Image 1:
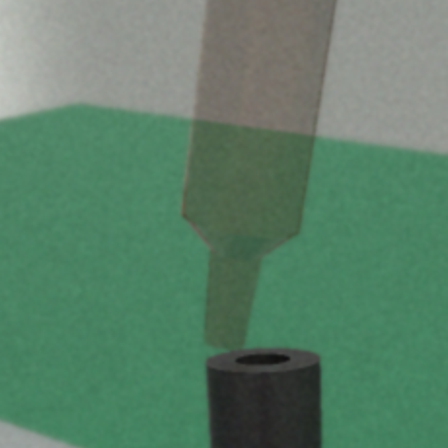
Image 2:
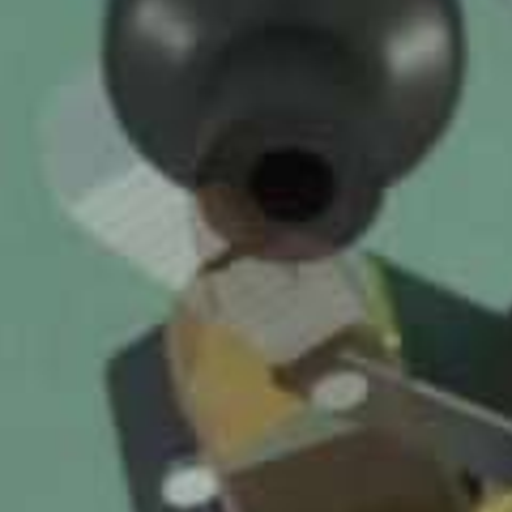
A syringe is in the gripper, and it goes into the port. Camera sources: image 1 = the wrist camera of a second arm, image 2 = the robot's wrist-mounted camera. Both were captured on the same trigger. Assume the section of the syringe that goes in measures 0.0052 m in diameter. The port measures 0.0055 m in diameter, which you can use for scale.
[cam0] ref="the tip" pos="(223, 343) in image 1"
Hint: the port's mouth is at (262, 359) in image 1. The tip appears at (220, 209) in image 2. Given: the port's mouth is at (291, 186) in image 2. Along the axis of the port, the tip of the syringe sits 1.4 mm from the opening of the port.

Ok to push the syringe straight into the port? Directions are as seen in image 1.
No. Tilt the syringe's tail end 10° left and 7° to the far side, pivoting on its tip. Move the syringe 3.8 mm right and 2.0 mm to the near side. Then guide it straight in.
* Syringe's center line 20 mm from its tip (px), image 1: (251, 139)
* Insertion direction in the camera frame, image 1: [0.03, 0.96, 0.29]
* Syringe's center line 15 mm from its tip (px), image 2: (279, 349)
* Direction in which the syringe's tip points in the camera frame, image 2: [-0.33, -0.53, 0.78]
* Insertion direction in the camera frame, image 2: [-0.12, -0.55, 0.83]
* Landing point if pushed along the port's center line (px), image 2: (220, 197)
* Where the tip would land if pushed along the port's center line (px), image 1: (224, 356)
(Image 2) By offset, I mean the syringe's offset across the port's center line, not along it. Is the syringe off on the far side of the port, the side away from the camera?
Yes
